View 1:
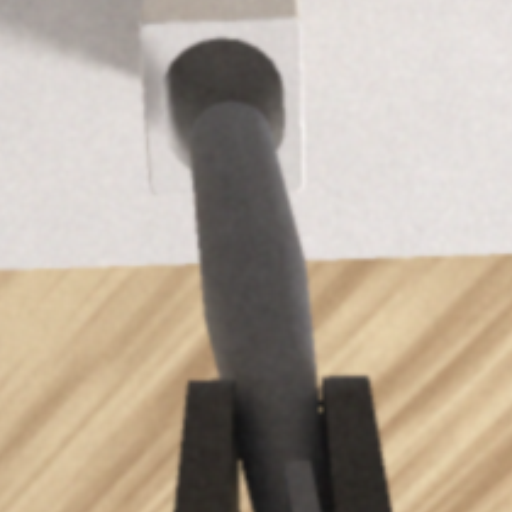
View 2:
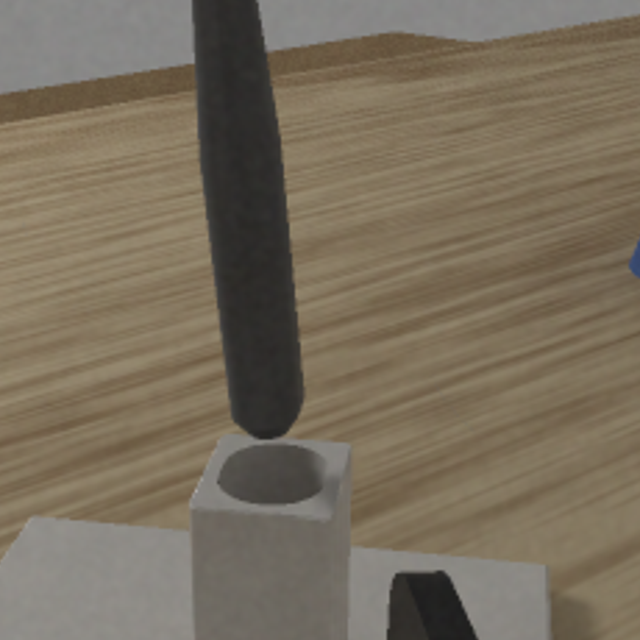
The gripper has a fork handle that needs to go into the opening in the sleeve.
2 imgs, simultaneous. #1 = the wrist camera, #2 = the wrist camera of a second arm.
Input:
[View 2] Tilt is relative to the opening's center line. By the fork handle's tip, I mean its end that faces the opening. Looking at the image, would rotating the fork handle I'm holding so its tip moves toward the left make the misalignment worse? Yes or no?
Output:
No
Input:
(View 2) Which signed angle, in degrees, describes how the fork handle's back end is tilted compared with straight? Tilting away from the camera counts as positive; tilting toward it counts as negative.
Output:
-5°
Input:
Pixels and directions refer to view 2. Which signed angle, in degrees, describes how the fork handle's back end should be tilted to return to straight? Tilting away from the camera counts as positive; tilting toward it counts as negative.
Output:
+5°
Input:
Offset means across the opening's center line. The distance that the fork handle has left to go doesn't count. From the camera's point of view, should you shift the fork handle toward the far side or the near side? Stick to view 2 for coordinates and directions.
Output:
The near side
